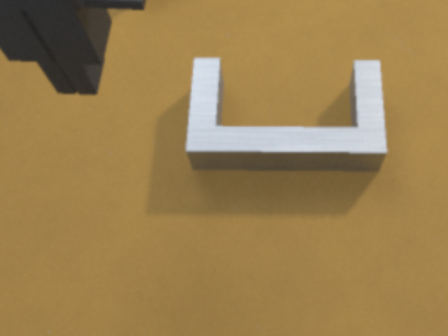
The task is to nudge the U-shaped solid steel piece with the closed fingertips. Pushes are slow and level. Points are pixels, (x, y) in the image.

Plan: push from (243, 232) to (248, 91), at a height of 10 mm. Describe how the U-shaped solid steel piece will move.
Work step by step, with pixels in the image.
In the image, it goes mostly up.
The center of mass is at (286, 128).
The push's line passes left of the center of mass.
Pushing up, left of the center of mass, turns it clockwise.
Answer: It slides, and turns clockwise by about 45° (seen from above).
